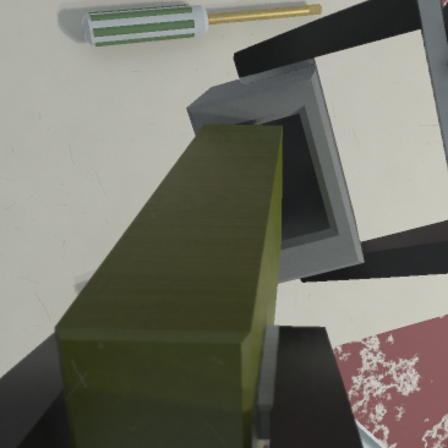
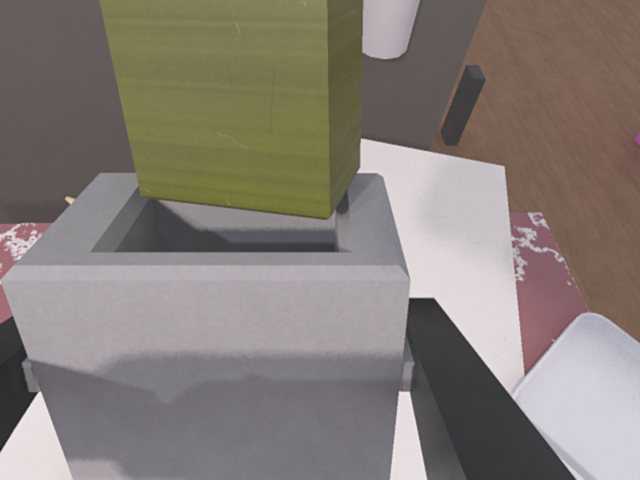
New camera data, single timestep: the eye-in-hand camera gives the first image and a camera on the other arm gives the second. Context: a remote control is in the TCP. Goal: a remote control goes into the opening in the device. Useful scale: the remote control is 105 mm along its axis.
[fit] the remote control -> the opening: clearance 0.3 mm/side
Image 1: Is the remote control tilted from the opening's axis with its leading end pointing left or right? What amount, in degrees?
Left, 1°
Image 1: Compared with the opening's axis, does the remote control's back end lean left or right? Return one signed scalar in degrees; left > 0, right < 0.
-1
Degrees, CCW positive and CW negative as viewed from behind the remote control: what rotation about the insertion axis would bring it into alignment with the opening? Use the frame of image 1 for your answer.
17°
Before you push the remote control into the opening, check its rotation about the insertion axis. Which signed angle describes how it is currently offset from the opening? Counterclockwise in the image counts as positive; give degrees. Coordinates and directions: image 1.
-17°
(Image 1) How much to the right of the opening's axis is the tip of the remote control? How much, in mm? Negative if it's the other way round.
-8.3
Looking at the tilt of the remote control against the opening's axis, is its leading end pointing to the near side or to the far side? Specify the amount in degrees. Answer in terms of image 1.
Near side, 1°
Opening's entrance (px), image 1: (278, 184)
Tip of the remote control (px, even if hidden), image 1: (244, 184)
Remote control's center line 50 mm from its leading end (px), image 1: (221, 259)
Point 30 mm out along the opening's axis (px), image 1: (271, 221)
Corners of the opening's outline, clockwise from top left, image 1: (222, 135), (299, 114), (330, 230), (258, 249)
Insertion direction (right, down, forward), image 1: [0.03, -0.38, 0.93]
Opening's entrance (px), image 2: (234, 212)
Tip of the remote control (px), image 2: (256, 185)
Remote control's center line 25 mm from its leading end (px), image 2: (241, 23)
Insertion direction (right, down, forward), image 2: [0.00, 0.87, 0.50]
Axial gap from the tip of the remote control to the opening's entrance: 0.8 mm
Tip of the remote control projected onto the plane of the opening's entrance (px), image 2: (256, 189)
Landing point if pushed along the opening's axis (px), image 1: (244, 183)
